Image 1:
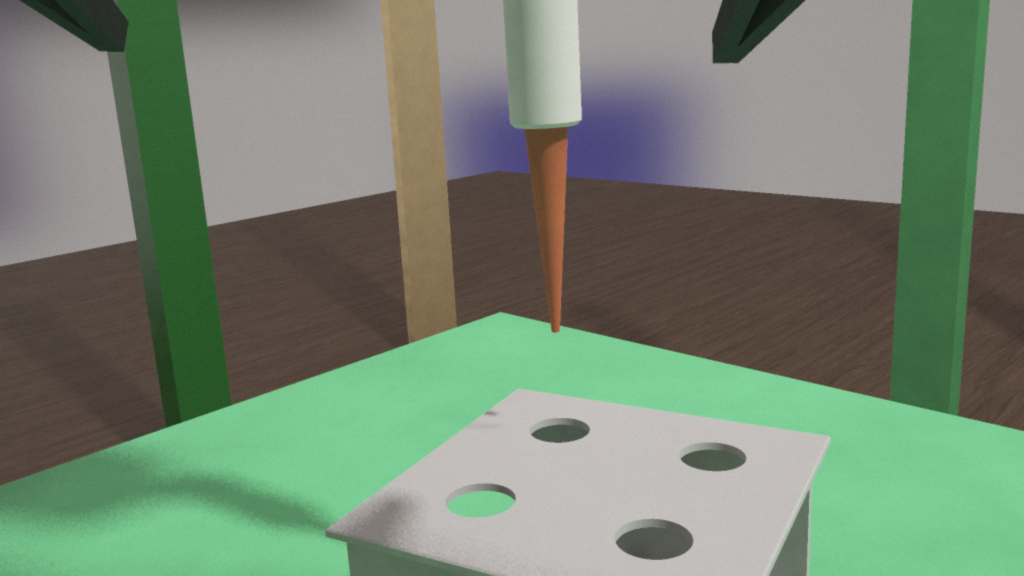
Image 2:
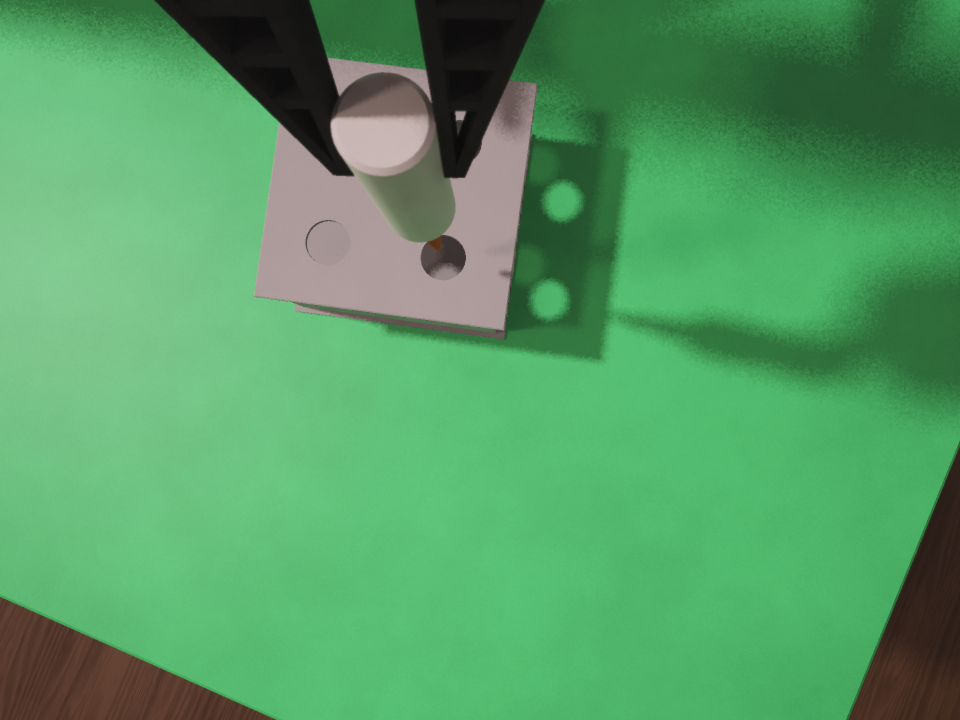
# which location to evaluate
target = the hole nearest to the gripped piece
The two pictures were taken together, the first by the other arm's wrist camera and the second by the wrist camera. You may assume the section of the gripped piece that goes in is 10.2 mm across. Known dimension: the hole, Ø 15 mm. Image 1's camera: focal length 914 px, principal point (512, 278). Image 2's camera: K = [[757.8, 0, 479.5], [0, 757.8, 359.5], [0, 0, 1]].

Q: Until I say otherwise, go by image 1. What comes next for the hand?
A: It's lined up and straight, so push it straight in.
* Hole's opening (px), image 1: (559, 429)
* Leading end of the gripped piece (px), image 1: (555, 331)
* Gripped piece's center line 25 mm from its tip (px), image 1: (550, 230)
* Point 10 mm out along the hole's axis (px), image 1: (558, 392)
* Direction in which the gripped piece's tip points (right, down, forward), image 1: [0.06, 0.97, 0.25]
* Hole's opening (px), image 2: (443, 257)
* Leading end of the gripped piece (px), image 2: (437, 246)
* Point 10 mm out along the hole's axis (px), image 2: (440, 252)
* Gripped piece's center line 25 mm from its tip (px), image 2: (430, 229)
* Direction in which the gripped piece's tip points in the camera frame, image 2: [0.02, 0.03, 1.00]
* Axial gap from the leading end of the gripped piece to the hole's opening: 25.3 mm
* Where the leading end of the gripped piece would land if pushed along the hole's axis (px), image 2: (444, 260)
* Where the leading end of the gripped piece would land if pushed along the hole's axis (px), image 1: (559, 428)
